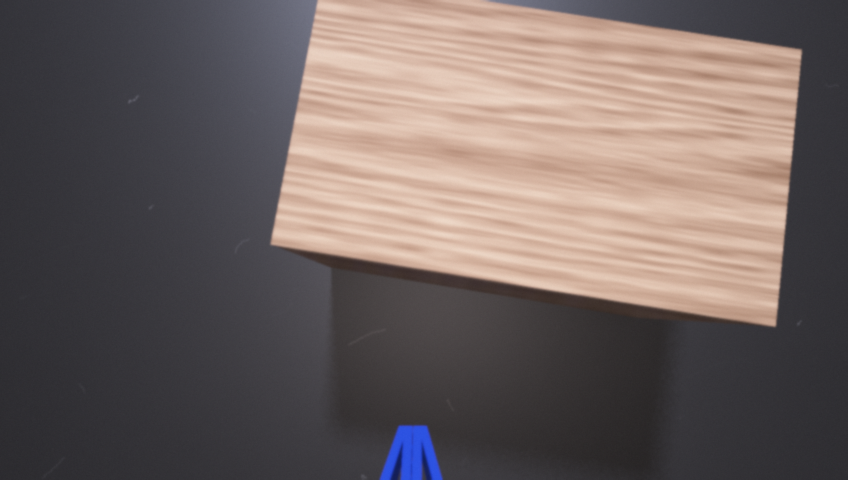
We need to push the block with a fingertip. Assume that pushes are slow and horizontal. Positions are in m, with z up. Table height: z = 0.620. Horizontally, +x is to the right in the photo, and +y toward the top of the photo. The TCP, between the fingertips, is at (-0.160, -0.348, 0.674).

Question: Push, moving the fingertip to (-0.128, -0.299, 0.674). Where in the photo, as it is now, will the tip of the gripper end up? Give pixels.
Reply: (539, 230)

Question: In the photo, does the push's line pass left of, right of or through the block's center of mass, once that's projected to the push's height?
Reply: Right of it

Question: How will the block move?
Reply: It slides, and turns counterclockwise by about 10° (seen from above).

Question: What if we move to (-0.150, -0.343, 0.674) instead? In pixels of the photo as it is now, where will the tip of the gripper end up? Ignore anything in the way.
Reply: (455, 413)

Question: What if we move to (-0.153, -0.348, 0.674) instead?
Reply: (441, 435)

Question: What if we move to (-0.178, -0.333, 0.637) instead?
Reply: (355, 358)

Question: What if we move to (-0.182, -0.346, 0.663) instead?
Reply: (327, 417)

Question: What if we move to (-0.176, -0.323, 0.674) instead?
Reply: (345, 330)

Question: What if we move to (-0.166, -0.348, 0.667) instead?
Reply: (390, 429)
